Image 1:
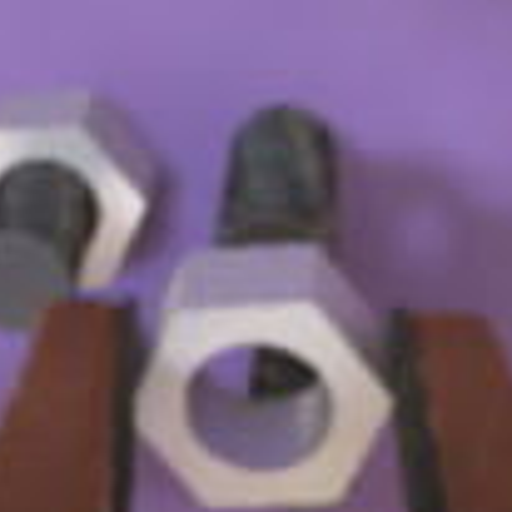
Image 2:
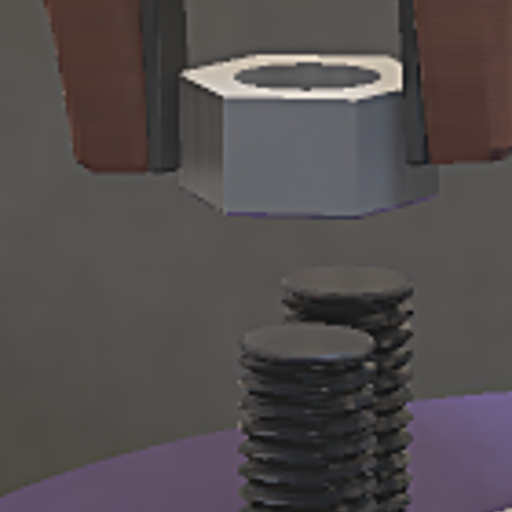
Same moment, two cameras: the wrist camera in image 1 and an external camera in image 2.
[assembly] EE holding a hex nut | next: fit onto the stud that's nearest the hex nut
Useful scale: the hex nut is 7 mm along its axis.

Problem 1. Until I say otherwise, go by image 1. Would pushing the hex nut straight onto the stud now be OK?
Yes. It's lined up and straight, so slide it straight on.
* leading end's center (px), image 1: (264, 340)
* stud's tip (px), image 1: (271, 268)
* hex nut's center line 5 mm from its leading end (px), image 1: (260, 389)
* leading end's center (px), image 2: (308, 195)
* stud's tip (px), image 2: (308, 339)
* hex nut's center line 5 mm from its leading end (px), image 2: (307, 107)
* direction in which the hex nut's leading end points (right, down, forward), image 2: [0.01, 0.99, 0.11]
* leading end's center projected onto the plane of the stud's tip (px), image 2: (307, 338)
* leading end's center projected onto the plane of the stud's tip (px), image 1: (272, 268)
